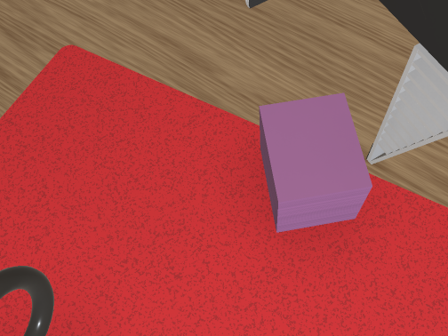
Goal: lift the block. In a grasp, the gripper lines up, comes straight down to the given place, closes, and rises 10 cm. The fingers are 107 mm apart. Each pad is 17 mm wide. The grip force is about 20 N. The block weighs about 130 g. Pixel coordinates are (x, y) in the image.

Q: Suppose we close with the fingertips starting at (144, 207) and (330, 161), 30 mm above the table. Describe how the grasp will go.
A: A finger hits the block on the way in.
